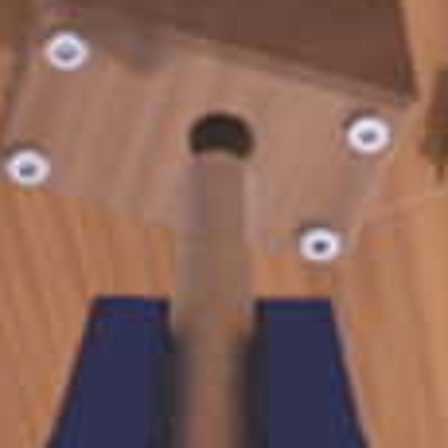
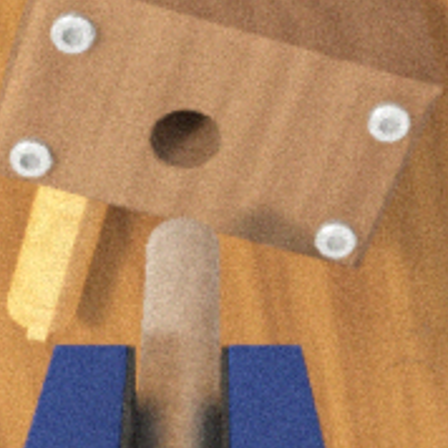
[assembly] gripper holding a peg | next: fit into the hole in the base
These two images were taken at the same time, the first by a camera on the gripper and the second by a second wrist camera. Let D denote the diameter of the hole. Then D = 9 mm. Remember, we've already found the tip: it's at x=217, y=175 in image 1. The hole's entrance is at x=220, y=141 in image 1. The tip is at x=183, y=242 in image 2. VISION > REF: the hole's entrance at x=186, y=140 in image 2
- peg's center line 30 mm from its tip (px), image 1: x=211, y=362
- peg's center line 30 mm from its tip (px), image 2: x=177, y=436
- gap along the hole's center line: 13.5 mm
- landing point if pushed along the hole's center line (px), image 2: x=186, y=173
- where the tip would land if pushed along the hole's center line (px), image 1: x=220, y=109
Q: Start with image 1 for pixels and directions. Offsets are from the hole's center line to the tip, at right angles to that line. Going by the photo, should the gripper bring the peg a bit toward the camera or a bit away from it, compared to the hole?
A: A bit away from the camera, 5.1 mm.
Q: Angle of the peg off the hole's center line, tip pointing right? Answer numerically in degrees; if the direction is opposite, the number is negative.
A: 0
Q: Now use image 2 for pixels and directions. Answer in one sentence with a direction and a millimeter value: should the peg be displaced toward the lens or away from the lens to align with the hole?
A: It should be displaced 5.1 mm toward the lens.
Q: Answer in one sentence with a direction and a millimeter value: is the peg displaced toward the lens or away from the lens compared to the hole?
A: It is displaced 5.1 mm away from the lens.
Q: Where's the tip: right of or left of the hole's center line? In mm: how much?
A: right, 0.1 mm
